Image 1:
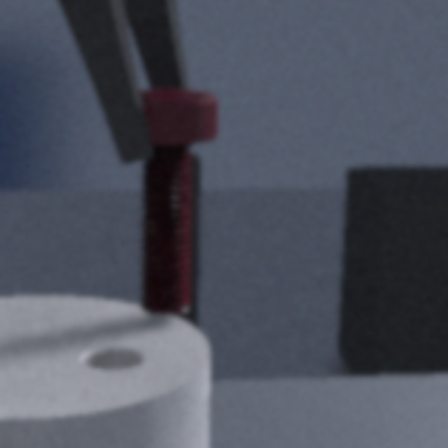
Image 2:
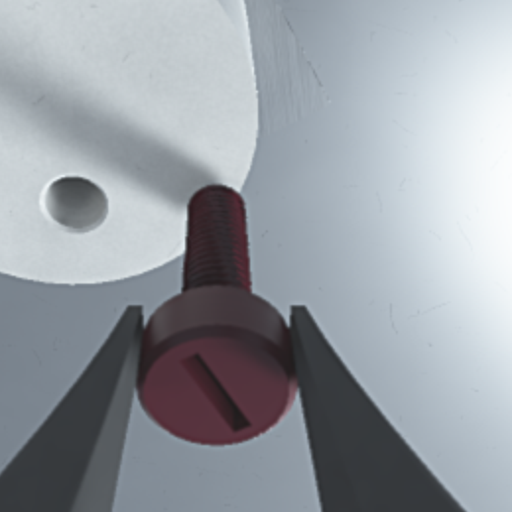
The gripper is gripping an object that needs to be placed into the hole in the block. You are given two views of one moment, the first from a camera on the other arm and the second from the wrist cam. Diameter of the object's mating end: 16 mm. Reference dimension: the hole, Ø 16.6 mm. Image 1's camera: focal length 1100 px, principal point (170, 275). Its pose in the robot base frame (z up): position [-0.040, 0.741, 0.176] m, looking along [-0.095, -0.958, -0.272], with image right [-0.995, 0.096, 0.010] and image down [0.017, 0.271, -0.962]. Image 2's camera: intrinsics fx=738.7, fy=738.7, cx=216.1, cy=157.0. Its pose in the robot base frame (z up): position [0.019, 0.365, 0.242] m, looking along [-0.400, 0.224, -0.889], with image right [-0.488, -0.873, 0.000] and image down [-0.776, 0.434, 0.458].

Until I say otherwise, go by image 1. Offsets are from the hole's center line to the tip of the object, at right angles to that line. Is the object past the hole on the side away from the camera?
Yes

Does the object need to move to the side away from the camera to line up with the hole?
No

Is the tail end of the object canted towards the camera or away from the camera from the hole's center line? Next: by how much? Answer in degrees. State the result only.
0 degrees

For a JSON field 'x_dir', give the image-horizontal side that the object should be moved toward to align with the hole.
left

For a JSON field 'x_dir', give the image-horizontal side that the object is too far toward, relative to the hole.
right

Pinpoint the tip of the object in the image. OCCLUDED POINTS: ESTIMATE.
(165, 308)

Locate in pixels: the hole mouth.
(112, 358)

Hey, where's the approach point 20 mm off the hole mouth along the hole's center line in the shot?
(111, 290)

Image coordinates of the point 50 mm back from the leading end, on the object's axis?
(166, 149)

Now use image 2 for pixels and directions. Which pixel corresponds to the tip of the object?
(216, 208)

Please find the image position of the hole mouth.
(74, 204)

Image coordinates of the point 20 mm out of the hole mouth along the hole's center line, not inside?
(60, 246)

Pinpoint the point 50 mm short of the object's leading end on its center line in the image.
(216, 334)

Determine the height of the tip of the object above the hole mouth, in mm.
3.5 mm

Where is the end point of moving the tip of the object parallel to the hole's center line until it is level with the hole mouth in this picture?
(216, 201)

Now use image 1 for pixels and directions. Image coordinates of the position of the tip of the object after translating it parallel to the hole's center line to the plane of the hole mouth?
(165, 319)
